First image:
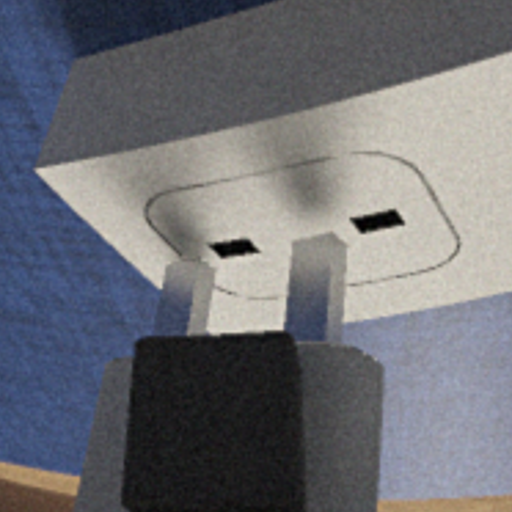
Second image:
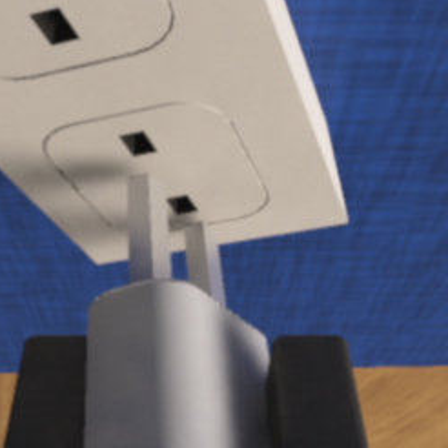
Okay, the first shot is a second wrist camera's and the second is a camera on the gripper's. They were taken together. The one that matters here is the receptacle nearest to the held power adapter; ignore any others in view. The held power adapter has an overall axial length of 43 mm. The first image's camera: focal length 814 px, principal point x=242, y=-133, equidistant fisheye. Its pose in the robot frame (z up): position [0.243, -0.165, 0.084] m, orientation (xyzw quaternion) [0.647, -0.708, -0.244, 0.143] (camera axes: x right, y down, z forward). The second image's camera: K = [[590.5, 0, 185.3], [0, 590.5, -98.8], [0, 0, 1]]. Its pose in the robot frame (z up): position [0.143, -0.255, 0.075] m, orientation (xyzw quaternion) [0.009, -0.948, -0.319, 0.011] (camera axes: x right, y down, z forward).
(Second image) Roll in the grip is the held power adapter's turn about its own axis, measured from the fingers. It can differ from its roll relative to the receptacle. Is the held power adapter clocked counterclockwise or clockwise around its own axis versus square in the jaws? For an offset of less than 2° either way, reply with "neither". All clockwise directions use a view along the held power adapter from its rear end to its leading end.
Counterclockwise

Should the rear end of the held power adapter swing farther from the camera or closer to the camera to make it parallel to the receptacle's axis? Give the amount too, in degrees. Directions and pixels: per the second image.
Closer, 1.0°

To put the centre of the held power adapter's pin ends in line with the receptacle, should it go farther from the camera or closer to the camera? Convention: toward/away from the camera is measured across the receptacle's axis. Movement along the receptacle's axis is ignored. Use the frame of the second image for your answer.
Closer

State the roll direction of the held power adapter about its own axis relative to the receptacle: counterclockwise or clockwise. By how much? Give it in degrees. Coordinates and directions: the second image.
Counterclockwise, 6.7°

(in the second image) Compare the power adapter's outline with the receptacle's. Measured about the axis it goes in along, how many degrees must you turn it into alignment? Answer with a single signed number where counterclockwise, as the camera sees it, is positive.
-6.7 degrees

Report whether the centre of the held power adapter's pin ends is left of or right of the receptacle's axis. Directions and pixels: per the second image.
Right
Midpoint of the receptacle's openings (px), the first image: x=303, y=236
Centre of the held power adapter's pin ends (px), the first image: x=252, y=253
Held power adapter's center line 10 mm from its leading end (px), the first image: x=244, y=316
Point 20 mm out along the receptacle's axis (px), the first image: x=292, y=364
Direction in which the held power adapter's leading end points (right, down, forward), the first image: [0.12, -0.60, 0.79]
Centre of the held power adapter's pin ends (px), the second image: x=174, y=205
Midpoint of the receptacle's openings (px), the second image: x=161, y=176
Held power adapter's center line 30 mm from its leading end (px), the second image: x=192, y=422
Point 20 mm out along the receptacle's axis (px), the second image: x=159, y=308
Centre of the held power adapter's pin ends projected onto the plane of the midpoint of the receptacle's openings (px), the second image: x=174, y=196
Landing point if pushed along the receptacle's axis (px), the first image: x=254, y=244
